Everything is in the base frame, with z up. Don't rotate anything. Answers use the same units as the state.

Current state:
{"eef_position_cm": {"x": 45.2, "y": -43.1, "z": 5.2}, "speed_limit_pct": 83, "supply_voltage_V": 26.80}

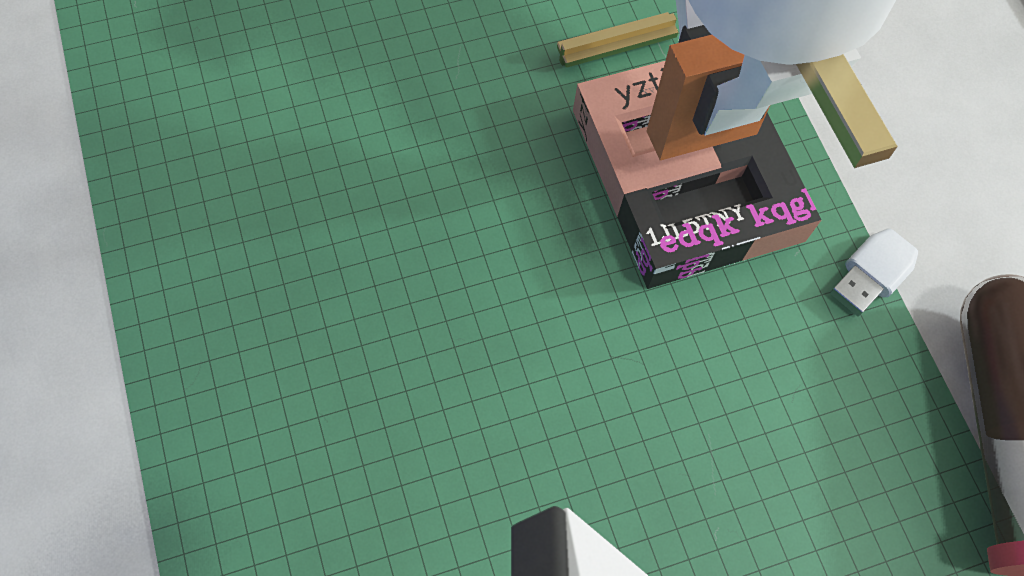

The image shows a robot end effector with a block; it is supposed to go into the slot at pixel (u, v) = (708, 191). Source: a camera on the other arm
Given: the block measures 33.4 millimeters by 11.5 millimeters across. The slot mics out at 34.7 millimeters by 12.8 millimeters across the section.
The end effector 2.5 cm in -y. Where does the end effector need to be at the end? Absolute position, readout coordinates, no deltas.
{"x": 45.2, "y": -45.6, "z": 5.2}
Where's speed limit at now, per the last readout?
83%
